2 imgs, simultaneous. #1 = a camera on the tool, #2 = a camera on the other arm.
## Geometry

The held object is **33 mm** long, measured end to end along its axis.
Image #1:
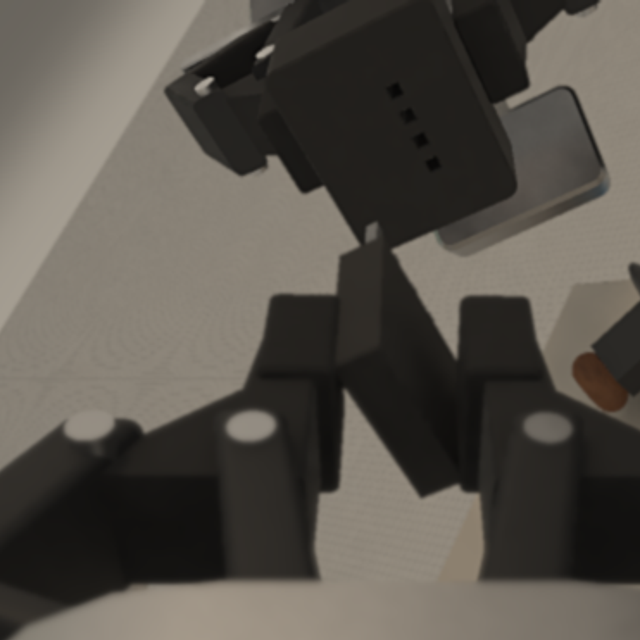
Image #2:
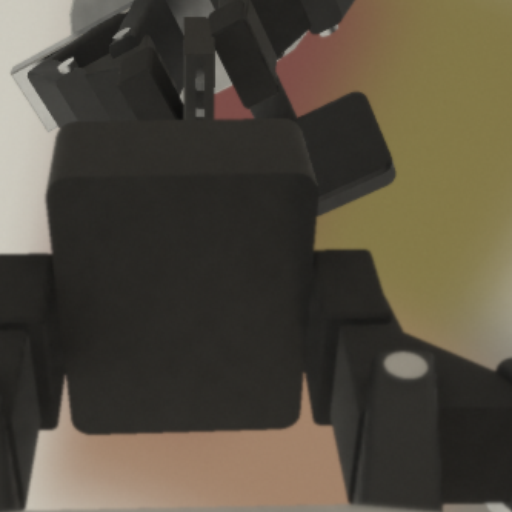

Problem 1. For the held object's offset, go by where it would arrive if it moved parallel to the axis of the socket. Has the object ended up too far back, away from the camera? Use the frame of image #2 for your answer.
Yes
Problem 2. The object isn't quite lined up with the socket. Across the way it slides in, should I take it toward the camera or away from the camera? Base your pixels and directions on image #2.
toward
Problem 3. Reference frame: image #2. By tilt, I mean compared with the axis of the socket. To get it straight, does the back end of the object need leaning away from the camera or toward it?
Toward the camera
